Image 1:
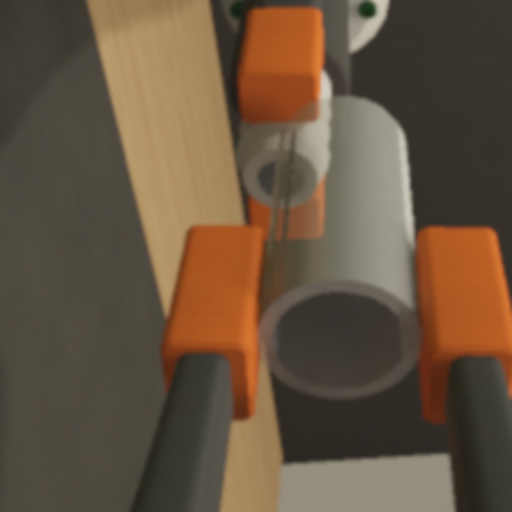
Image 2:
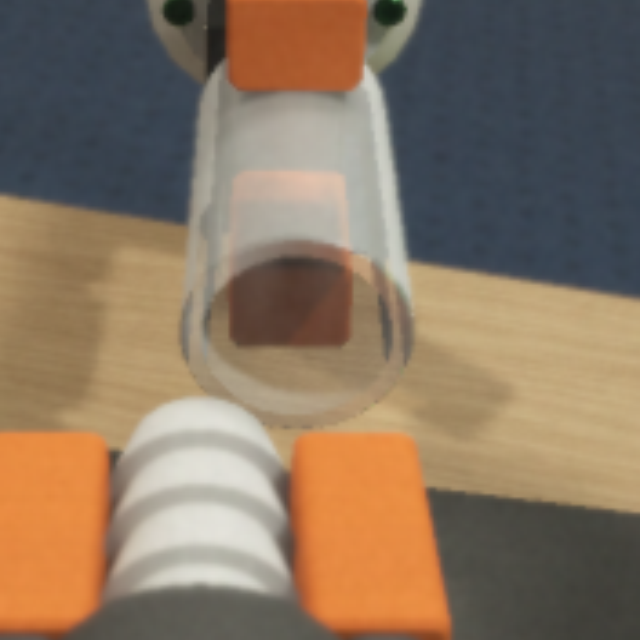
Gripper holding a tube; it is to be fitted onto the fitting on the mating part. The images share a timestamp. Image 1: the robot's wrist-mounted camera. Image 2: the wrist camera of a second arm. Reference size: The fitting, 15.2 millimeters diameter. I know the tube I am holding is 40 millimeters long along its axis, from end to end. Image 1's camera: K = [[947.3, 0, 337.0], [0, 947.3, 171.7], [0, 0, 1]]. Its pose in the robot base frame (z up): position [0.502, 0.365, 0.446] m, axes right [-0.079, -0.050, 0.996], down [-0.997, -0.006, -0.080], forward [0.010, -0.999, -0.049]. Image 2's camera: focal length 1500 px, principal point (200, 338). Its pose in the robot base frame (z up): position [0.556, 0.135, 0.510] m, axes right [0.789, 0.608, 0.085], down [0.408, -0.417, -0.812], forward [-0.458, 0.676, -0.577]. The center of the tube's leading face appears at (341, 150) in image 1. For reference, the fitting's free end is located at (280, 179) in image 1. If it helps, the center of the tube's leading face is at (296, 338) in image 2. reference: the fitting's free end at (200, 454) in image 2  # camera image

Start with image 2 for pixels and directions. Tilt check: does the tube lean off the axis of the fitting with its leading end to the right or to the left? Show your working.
Leading end at (296, 338)
30 mm back along its center line: (292, 165)
If it were straight, that would be at (280, 165)
The difference has a component of 12.1 px to the right
At about 10.21 px/mm, that's 12.1 / 10.21 = 1.2 mm
Its rear end leans asin(1.2 / 30) = 2° that way, so its leading end points to the left
Answer: Left
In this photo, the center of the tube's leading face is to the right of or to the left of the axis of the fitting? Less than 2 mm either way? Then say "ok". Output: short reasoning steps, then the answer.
Leading end at (296, 338), fitting at (200, 454)
Gap along the axis ≈ 3.0 mm
Pushed straight on, it lands at (298, 359)
Its miss has a component of 102.9 px to the right
Scale that way ≈ 12.24 px/mm
Offset = 102.9 / 12.24 = 8.4 mm
Answer: Right
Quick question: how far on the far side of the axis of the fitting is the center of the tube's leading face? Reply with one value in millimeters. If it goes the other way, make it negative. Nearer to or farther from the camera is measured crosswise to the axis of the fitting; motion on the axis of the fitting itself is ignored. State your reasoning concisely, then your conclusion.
Image 2: leading end at (296, 338), fitting at (200, 454)
Image 1: leading end at (341, 150), fitting at (280, 179)
Let g be the gap along the axis, d the offset away from image 2's camera, and s the offset to the right in image 2
s ≈ 8.4 mm
In image 2 it looks 9.5 mm out along the axis: 0.63 g - 0.78 d + 0.04 s = 9.5
In image 1 it looks 8.7 mm across the axis (right is positive): -1.0 d - 0.06 s = 8.7
Solving: g = 3.2 mm, d = -9.2 mm
Answer: -9.2
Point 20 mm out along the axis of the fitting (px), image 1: (273, 265)
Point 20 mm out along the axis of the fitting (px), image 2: (200, 321)
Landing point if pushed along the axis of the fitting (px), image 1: (341, 138)
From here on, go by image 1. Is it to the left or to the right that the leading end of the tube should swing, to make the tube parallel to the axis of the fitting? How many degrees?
0°
